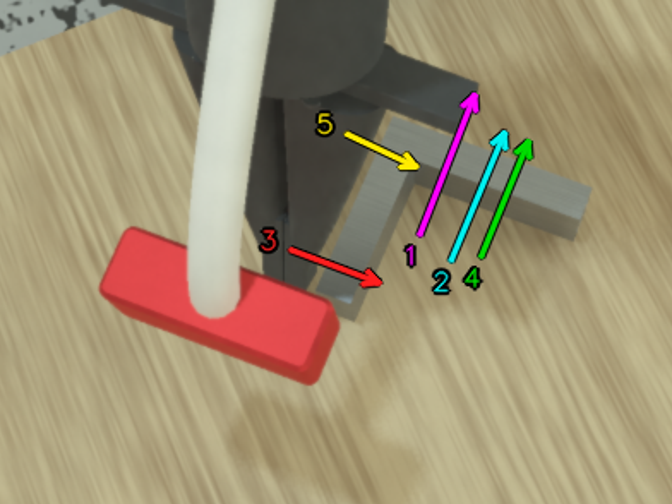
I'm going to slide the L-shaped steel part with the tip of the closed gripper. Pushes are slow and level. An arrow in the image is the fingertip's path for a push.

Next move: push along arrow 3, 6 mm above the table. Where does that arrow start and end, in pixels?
From (291, 249) to (378, 282)

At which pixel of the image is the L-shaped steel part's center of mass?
(433, 203)

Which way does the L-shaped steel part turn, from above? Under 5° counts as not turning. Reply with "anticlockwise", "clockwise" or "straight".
anticlockwise
